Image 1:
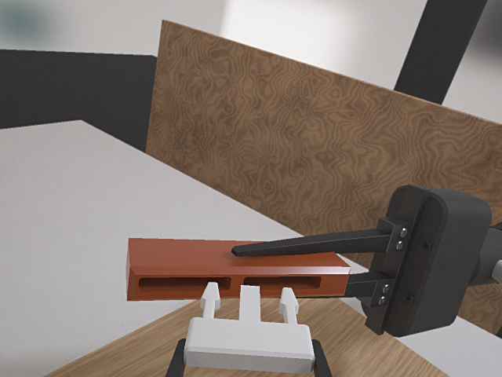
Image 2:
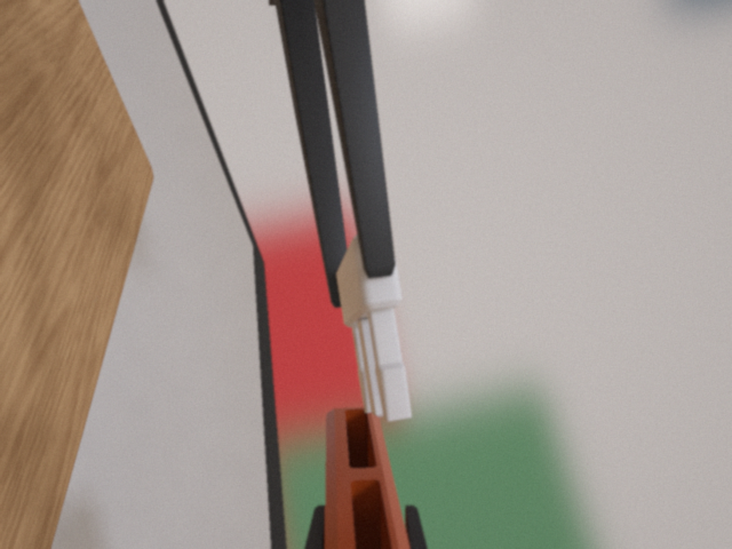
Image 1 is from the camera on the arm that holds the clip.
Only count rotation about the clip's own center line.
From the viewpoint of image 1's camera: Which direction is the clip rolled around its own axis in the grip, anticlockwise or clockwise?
Clockwise

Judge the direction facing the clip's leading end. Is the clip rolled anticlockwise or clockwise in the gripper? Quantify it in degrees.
4 deg anticlockwise

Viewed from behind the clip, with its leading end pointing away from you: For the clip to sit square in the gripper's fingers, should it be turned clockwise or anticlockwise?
Anticlockwise

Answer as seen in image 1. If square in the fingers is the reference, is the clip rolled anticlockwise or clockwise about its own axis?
Clockwise

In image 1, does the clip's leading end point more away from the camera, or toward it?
Away
